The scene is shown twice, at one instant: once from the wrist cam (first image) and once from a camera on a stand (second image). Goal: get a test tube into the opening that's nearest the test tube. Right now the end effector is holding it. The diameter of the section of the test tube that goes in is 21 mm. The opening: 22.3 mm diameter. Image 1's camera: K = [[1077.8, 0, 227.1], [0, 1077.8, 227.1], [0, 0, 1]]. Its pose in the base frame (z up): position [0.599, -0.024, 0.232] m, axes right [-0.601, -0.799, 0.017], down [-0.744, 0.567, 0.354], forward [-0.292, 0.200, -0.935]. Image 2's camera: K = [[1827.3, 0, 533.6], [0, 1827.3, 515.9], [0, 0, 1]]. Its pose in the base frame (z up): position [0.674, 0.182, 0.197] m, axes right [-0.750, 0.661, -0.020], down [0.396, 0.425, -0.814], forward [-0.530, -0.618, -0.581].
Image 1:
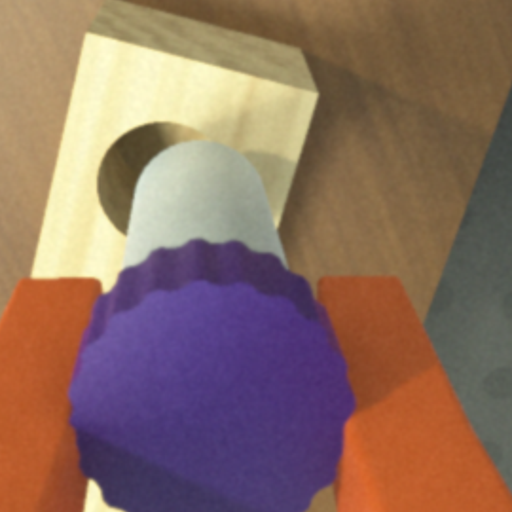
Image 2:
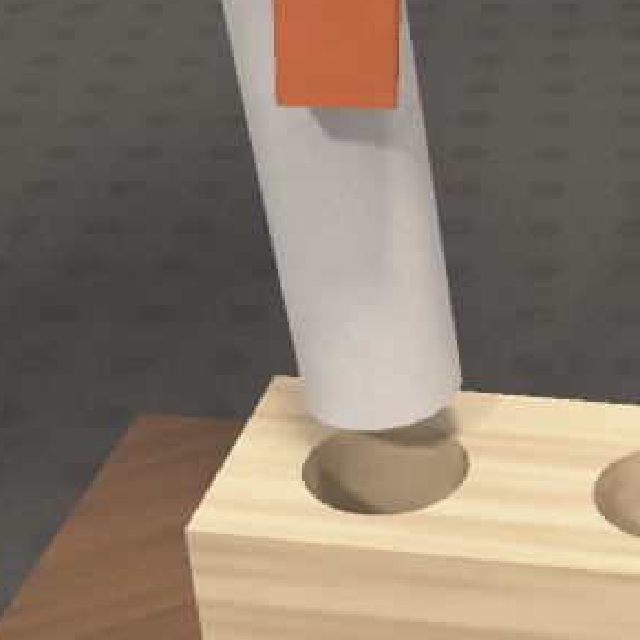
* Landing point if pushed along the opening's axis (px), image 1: (200,188)
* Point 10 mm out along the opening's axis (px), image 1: (161,206)

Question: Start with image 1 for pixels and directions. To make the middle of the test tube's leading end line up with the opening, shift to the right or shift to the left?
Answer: Left
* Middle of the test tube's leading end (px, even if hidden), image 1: (200,203)

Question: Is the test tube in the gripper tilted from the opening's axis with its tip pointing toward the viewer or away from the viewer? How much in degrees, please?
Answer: Away, 5°

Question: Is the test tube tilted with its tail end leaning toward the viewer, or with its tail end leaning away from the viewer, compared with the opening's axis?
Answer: Toward
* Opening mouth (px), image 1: (163,186)
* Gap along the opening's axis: 7.5 mm
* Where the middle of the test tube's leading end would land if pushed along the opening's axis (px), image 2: (388,441)
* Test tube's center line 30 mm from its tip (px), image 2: (347,187)

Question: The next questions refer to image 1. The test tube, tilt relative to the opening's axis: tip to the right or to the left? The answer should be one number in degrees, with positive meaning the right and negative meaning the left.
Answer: -1

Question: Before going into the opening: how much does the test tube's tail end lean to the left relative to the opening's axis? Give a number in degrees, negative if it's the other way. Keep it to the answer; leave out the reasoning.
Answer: -1
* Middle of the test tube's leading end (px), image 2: (384,394)
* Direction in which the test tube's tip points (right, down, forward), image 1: [-0.04, -0.27, 0.96]
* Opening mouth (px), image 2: (385,467)

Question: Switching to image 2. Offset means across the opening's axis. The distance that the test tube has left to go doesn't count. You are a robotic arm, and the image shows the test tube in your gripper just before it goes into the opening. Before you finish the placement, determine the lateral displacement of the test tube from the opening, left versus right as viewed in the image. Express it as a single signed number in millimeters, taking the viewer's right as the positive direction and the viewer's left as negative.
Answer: +0.6 mm
